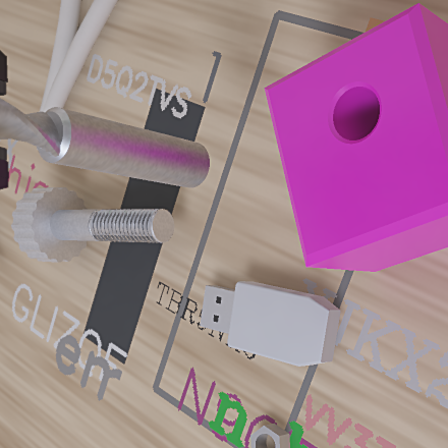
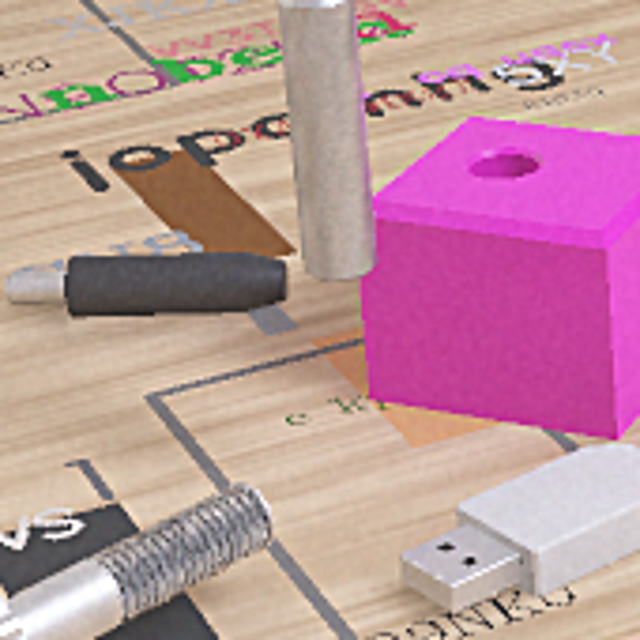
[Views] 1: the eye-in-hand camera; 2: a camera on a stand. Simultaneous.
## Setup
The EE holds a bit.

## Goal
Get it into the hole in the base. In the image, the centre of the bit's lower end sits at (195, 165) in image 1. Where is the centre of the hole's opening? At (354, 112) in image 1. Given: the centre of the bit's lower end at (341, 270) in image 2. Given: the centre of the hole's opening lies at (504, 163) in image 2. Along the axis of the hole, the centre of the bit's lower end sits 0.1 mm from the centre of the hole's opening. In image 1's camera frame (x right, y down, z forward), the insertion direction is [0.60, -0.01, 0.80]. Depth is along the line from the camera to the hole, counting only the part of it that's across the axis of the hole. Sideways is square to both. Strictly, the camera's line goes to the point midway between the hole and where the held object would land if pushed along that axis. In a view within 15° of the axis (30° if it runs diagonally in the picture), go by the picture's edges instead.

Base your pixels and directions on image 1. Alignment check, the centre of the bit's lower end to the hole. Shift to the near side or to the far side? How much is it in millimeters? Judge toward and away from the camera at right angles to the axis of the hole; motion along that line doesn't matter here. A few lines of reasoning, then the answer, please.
Image 1: leading end at (195, 165), hole at (354, 112)
Image 2: leading end at (341, 270), hole at (504, 163)
Let g be the gap along the axis, d the offset away from image 1's camera, and s the offset downward in image 1
s ≈ 20.5 mm
In image 1 it looks 30.4 mm out along the axis: 0.53 g + 0.84 d - 0.1 s = 30.4
In image 2 it looks -13.8 mm out along the axis: 0.92 g - 0.18 d - 0.34 s = -13.8
Solving: g = 0.1 mm, d = 38.6 mm
Answer: near side, 38.6 mm
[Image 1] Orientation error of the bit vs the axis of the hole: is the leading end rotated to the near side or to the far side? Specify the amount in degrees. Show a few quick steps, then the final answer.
Leading end at (195, 165)
50 mm back along its center line: (19, 127)
If it were straight, that would be at (19, 127)
The difference has a component of 0.0 px to the far side
At about 3.31 px/mm, that's 0.0 / 3.31 = 0.0 mm
Its back end leans asin(0.0 / 50) = 0° that way
Answer: 0°
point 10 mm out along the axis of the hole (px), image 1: (328, 102)
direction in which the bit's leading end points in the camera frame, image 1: [0.60, -0.01, 0.80]
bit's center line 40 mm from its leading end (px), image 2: (316, 9)
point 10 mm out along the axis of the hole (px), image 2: (500, 103)
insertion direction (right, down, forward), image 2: [0.05, 0.93, 0.37]
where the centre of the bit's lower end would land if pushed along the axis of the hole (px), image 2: (341, 271)
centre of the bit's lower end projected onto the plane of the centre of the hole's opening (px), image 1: (195, 165)
